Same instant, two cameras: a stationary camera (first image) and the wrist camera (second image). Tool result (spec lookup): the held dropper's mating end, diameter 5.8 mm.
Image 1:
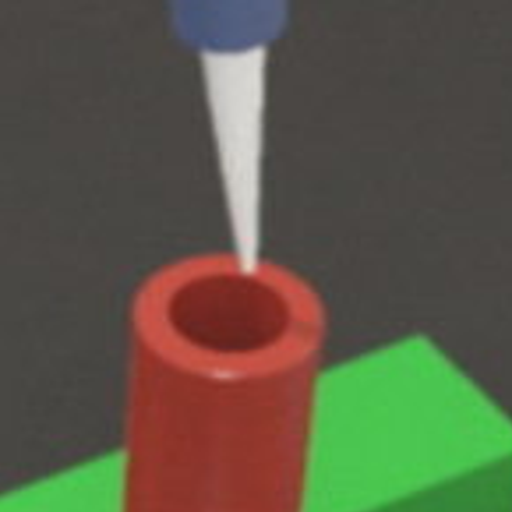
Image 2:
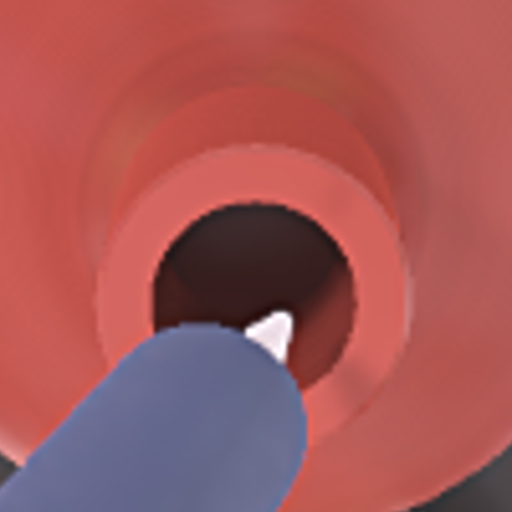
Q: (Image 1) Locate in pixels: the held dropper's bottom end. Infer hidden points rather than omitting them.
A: [248, 268]
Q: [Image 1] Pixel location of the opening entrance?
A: [229, 313]
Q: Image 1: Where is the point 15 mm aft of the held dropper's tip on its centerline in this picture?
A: [239, 149]
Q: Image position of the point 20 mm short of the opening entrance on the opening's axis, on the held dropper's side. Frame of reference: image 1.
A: [243, 149]
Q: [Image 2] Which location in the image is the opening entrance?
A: [253, 304]
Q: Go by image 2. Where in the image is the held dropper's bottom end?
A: [281, 322]
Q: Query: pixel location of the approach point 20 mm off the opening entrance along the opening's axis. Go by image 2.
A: [253, 370]
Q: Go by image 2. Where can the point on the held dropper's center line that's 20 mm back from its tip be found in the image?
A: [231, 388]
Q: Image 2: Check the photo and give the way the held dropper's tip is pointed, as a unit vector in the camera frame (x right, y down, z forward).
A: [0.23, -0.28, 0.93]
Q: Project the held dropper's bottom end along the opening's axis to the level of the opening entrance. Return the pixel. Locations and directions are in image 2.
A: [280, 306]
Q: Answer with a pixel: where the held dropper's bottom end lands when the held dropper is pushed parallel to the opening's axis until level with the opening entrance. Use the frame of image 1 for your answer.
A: [244, 310]
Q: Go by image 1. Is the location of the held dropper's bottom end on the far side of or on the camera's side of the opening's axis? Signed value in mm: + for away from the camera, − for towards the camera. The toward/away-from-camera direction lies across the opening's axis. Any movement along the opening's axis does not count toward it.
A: 1
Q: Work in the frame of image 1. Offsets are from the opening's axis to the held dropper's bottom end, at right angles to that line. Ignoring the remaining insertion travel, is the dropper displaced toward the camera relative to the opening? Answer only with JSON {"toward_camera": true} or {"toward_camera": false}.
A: {"toward_camera": false}
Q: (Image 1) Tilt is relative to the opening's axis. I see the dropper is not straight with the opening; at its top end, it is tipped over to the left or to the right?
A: It is tipped to the left.
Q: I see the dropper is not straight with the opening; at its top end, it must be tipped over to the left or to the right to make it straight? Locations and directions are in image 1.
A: It must be tipped to the right.
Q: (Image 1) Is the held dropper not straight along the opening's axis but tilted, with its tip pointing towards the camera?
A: No
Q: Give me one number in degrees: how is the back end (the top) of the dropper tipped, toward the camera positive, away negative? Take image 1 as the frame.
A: +3.2°
